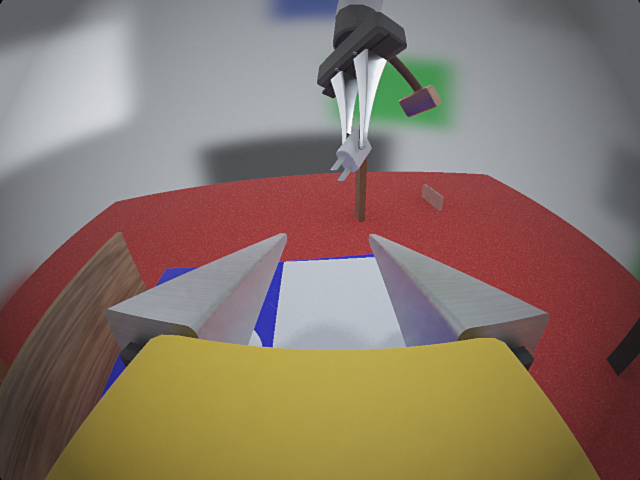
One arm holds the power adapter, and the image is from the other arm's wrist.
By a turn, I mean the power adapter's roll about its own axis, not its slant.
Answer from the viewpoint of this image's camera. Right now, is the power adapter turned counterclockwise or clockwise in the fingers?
Clockwise
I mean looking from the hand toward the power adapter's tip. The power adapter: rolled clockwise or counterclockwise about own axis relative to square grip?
Counterclockwise
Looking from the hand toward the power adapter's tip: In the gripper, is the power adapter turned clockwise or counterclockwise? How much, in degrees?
Counterclockwise, 19°
